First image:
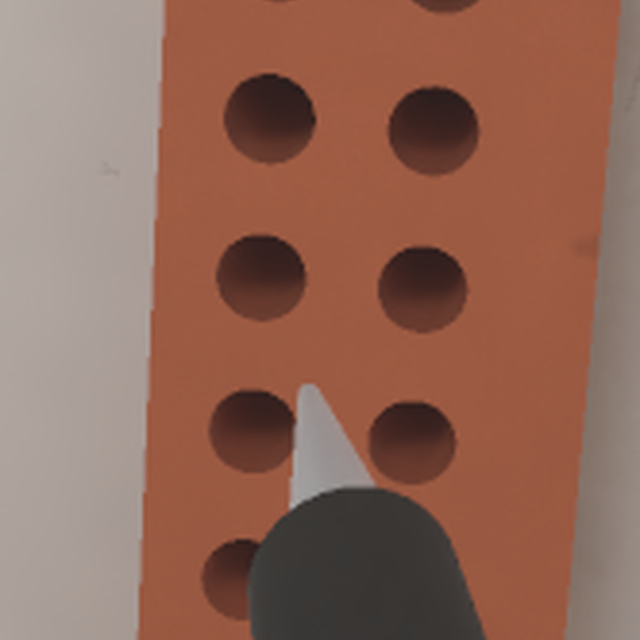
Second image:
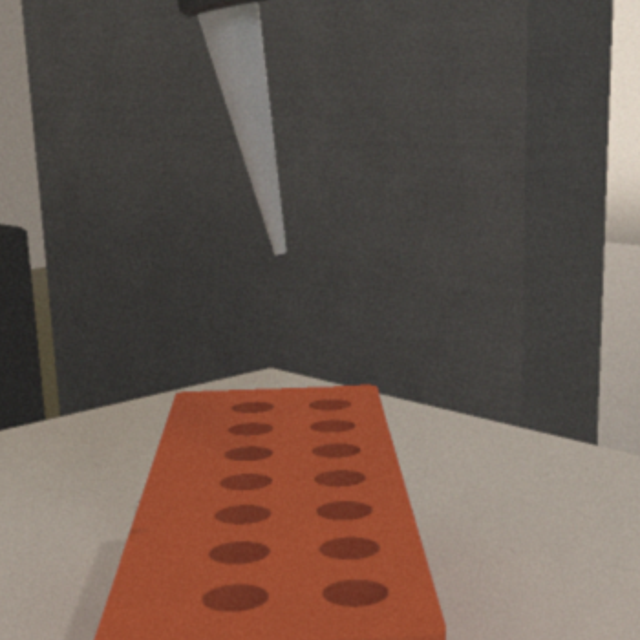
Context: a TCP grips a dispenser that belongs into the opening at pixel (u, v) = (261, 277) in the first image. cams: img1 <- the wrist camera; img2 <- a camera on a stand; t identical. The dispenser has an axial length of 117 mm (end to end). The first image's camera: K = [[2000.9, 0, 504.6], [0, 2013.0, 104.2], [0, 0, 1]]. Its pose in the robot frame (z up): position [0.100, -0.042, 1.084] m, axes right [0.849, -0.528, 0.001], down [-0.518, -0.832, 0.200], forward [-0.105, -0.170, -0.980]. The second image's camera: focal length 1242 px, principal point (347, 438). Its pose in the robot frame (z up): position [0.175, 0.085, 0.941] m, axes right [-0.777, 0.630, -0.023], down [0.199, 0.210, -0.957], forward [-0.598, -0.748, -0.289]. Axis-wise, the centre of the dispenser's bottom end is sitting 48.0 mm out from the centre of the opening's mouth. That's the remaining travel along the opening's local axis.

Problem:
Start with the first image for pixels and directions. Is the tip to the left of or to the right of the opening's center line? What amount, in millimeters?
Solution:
8.4 mm right
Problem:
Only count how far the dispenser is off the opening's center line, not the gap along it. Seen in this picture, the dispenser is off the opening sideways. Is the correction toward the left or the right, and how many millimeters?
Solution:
Toward the left, 8.4 mm
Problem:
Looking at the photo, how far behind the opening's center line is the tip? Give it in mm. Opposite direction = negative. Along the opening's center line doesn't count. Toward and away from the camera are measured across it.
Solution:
-6.5
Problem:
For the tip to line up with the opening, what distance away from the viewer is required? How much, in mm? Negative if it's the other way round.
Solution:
6.5
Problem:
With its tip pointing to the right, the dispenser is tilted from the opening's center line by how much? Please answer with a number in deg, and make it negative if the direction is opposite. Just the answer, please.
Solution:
-9
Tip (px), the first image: (308, 394)
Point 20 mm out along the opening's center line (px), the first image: (238, 332)
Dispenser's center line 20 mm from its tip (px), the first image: (328, 477)
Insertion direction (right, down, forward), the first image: [0.00, -0.20, 0.98]
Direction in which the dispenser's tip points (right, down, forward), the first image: [-0.17, -0.20, 0.96]
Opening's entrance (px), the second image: (344, 510)
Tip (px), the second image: (280, 253)
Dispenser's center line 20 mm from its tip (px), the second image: (254, 133)
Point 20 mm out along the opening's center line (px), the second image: (341, 405)
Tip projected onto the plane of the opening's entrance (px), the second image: (291, 520)
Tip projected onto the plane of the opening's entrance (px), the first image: (348, 250)
